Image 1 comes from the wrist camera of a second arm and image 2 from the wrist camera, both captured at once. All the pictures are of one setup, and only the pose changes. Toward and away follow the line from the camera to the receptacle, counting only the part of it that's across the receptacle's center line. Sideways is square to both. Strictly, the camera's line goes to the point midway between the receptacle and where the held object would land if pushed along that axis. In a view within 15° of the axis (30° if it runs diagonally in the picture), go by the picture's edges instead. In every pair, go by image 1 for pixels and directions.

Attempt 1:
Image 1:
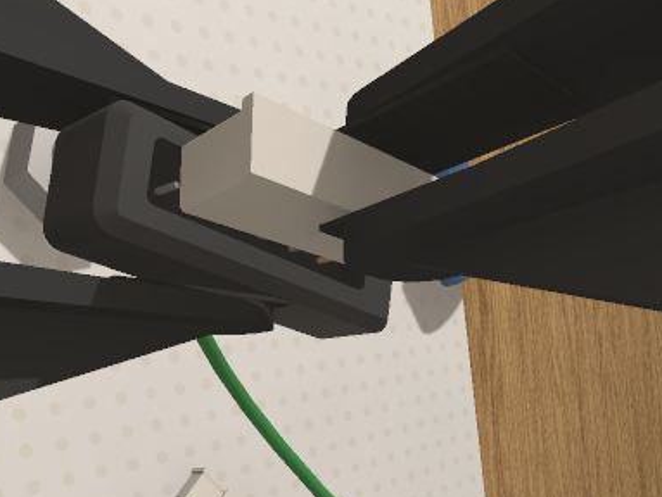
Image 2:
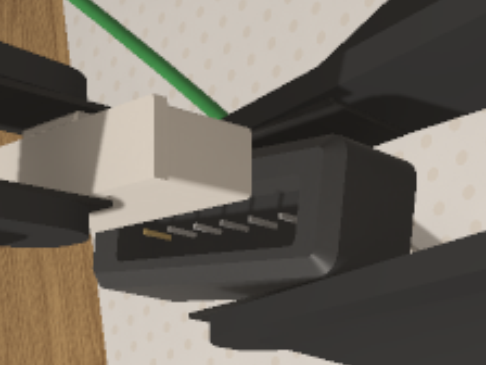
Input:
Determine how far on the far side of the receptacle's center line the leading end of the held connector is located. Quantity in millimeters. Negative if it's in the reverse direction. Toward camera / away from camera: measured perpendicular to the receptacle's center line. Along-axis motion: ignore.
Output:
-2
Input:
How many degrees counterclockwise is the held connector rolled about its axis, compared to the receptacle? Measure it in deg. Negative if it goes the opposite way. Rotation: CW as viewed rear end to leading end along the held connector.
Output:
3.8
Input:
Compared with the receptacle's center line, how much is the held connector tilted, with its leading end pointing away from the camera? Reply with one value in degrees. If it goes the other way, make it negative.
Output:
0.3
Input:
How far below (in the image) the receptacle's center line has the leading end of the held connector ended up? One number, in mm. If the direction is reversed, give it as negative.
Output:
1
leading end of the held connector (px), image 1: (307, 222)

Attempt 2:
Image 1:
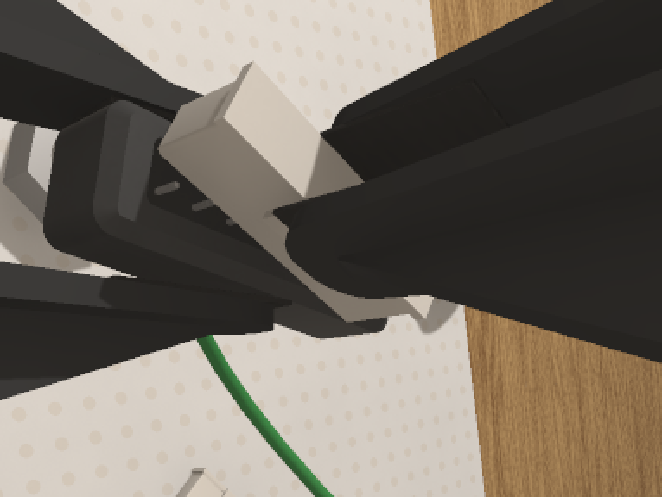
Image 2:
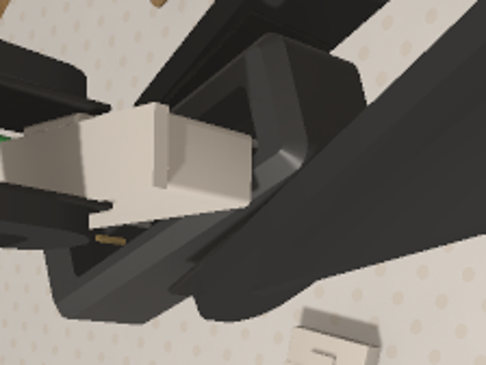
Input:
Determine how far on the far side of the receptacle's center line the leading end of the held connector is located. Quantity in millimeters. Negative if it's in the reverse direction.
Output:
0
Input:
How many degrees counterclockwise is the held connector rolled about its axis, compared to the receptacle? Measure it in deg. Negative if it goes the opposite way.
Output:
-19.5
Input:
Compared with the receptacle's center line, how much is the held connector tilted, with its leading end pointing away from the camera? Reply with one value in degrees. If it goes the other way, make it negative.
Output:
0.0
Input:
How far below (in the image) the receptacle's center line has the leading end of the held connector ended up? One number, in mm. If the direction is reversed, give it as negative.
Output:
0
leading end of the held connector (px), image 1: (272, 224)

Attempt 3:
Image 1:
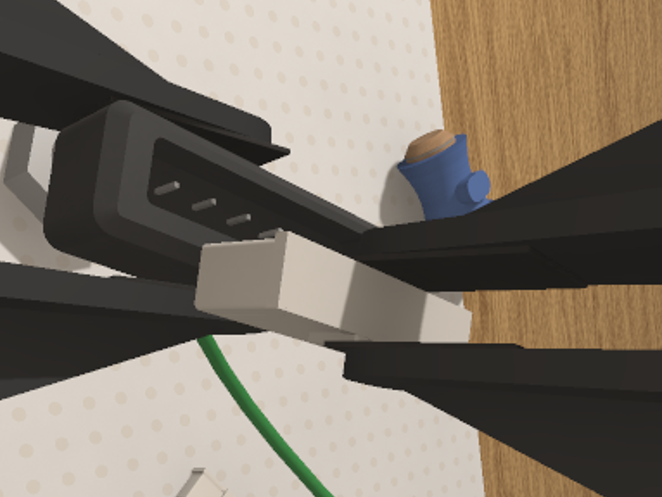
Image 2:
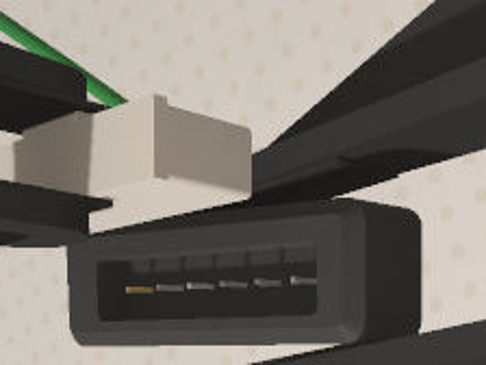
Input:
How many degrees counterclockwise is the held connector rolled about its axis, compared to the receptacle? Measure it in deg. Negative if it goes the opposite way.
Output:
2.8
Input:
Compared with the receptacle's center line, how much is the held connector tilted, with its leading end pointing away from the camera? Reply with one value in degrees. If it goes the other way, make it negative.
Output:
-4.1
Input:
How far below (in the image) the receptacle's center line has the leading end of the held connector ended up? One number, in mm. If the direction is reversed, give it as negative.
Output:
13
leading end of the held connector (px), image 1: (302, 311)

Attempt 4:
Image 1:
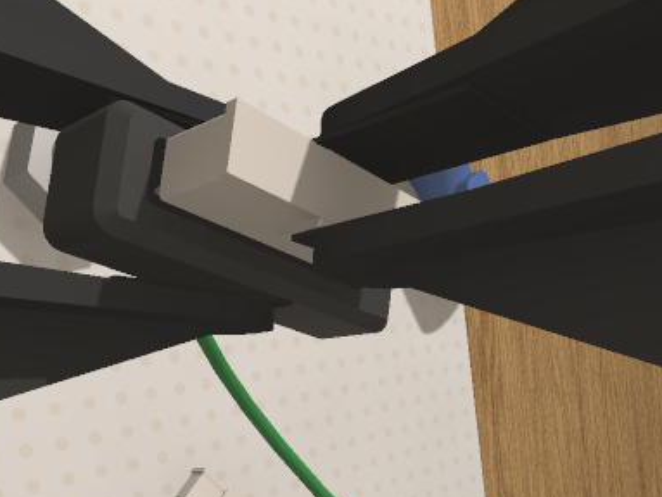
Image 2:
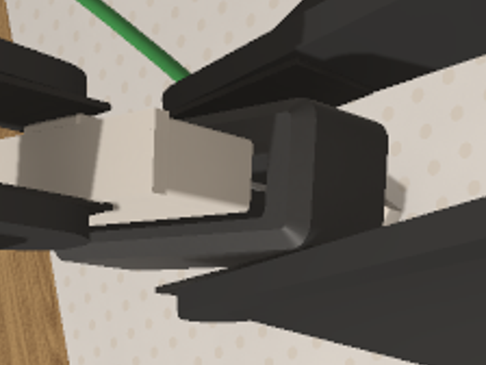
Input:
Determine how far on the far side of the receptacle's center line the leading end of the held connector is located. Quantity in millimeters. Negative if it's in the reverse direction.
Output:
0
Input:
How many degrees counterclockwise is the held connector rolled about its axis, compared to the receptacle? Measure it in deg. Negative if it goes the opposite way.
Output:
0.0
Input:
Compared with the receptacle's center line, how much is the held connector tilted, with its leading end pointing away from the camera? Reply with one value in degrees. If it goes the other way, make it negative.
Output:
0.0
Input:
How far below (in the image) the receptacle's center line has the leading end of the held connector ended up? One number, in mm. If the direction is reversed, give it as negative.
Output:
0
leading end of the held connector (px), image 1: (280, 221)
